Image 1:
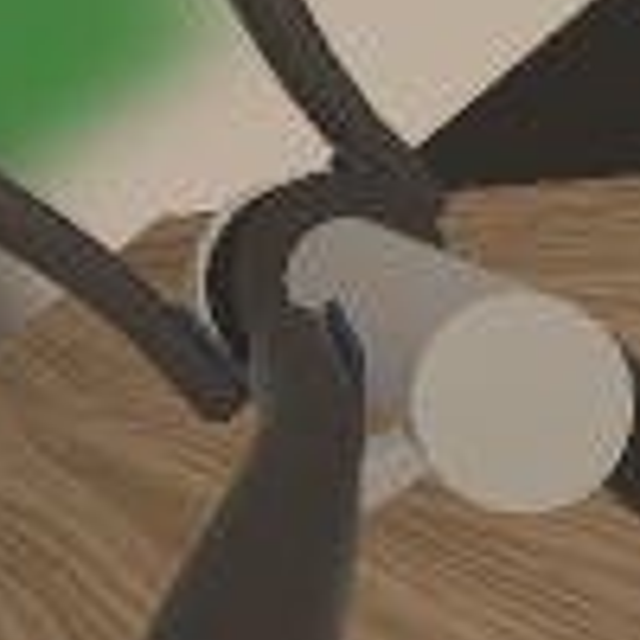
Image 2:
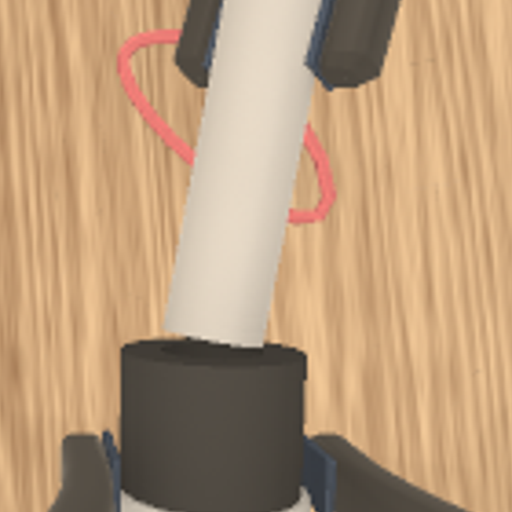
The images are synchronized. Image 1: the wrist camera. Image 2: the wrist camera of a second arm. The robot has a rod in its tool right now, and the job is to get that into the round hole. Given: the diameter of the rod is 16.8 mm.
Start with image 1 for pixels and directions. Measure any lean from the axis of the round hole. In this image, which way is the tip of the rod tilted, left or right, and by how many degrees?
Right, 6 degrees
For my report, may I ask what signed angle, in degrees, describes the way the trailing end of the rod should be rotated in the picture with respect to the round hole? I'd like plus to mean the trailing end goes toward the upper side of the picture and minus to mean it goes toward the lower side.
+8°
